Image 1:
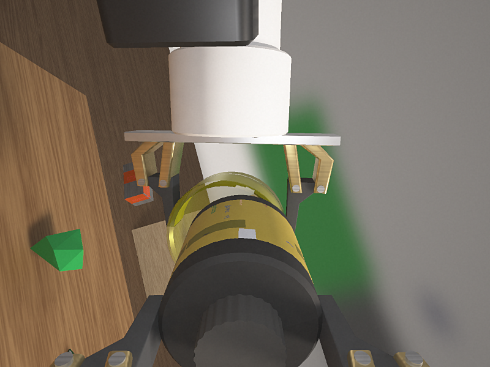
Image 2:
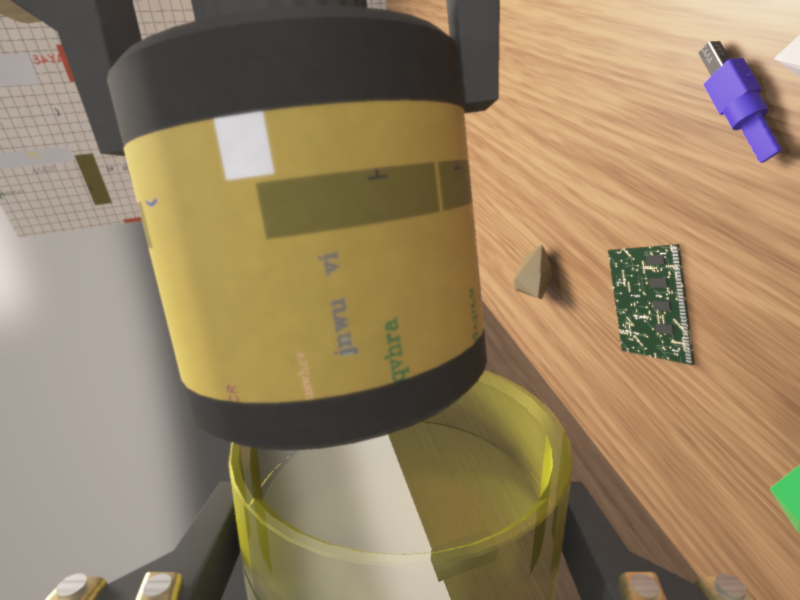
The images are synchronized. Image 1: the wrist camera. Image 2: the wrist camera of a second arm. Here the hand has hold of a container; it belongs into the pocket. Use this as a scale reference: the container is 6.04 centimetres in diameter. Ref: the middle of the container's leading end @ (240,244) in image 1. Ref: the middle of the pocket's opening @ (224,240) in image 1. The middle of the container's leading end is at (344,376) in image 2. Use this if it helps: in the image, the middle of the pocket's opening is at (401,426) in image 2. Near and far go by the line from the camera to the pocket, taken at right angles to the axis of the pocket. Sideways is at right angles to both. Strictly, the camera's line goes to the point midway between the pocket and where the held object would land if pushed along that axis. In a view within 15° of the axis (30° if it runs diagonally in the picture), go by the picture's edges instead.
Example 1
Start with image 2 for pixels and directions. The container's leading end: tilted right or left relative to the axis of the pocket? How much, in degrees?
Right, 7°
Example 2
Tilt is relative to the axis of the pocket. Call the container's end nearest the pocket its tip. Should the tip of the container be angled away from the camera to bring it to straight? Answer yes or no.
yes
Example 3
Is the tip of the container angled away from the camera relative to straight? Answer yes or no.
no
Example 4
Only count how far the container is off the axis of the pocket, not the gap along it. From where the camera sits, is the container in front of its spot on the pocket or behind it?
in front
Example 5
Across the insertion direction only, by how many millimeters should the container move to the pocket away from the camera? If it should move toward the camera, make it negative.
+4 mm
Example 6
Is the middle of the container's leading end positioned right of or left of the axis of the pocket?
Left
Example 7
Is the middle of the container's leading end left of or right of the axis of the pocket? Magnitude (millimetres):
Left, 12 mm
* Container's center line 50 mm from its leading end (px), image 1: (240,306)
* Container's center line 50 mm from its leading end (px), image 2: (303,131)
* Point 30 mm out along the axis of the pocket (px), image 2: (401,304)
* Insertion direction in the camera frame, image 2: [0.00, 0.95, 0.31]
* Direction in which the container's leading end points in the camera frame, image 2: [0.13, 0.97, 0.23]
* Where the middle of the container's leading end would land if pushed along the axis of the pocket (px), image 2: (346,439)
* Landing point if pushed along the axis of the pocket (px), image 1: (244,233)
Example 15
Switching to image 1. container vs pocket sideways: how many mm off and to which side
10 mm, right
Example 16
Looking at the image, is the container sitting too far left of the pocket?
No
